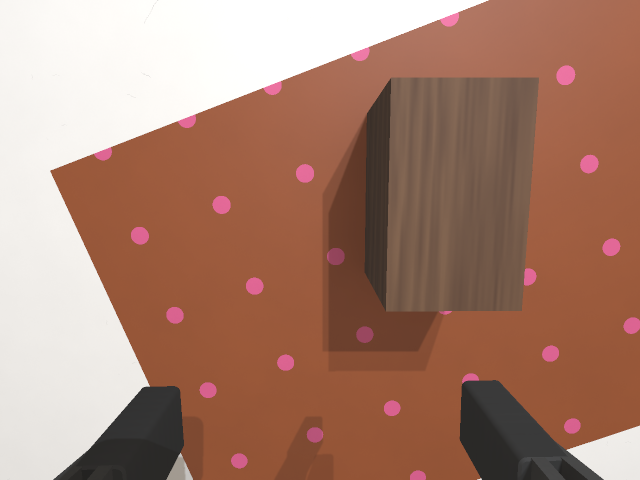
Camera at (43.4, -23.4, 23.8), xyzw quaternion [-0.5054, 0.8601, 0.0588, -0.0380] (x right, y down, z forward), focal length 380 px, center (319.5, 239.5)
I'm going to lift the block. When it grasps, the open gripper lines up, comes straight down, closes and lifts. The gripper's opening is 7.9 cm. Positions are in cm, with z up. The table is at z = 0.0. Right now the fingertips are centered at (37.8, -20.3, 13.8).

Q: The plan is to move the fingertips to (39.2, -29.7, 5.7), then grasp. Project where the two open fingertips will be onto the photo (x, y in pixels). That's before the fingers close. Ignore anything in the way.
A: (395, 200) and (561, 197)

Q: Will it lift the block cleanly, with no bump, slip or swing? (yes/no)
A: no

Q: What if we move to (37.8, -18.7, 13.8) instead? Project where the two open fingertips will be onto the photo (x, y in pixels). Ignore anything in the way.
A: (132, 443) and (407, 438)

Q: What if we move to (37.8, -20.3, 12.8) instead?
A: (193, 398) and (448, 394)

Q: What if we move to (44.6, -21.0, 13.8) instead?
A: (63, 194) and (368, 189)

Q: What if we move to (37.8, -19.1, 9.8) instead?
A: (191, 370) and (393, 366)

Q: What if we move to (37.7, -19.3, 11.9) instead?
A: (178, 399) and (413, 395)

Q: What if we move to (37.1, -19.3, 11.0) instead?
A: (195, 398) and (413, 394)

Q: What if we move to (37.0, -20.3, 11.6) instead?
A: (215, 397) and (446, 392)
